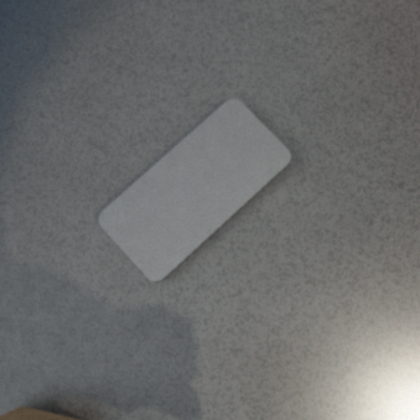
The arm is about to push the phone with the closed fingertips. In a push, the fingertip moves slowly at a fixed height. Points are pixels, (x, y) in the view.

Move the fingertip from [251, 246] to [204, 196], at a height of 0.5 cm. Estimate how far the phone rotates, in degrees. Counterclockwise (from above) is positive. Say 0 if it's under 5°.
0
